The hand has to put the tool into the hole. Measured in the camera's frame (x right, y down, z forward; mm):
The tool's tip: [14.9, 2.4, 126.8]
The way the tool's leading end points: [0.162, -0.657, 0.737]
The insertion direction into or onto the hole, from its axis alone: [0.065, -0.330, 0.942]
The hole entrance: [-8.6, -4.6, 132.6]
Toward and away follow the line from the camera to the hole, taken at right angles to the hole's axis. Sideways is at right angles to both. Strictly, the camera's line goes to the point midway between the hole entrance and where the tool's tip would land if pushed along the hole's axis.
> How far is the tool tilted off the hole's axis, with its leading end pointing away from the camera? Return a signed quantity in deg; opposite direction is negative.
-23
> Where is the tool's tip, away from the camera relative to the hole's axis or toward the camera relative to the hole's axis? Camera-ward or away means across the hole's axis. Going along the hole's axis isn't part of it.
away
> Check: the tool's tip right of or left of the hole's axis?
right
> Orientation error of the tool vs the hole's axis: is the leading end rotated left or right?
right
